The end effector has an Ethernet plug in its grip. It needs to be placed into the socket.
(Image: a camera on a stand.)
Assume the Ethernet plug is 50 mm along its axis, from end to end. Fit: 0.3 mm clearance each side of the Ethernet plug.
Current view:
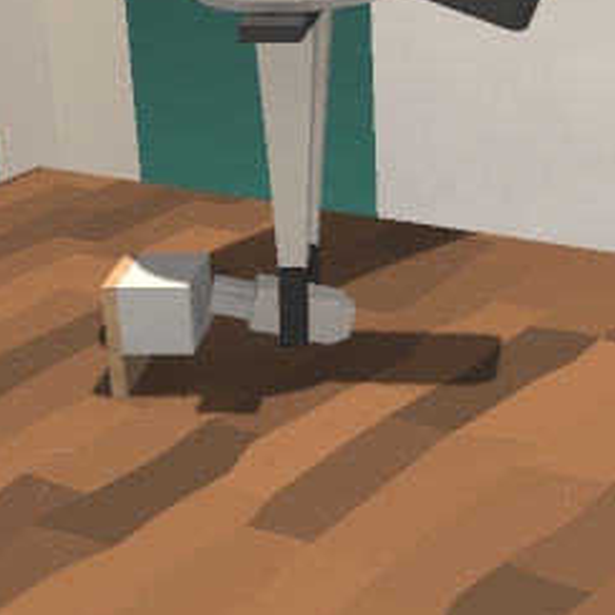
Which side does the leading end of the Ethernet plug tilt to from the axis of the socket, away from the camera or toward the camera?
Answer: toward

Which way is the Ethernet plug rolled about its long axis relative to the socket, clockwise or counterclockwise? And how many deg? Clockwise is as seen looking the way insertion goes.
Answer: Unclear from this view: probably between 31.0° clockwise and 5.0° counterclockwise. I'd look again from closer, or from another side.

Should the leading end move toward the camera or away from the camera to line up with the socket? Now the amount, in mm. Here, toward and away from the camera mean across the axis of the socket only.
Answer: Can't tell exactly from this view: probably between 10 mm toward and 7 mm away. I'd look again from closer, or from another side.

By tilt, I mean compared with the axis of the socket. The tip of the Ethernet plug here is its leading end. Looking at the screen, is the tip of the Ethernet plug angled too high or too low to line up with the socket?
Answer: Too high

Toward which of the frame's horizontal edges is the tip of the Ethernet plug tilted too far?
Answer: Toward the top edge

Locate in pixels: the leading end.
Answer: [210, 293]

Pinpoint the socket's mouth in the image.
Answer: [199, 306]

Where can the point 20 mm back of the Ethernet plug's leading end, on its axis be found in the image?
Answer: [267, 303]

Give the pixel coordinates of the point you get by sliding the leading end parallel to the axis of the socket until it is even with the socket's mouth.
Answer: [201, 293]

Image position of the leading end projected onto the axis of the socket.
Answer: [209, 306]
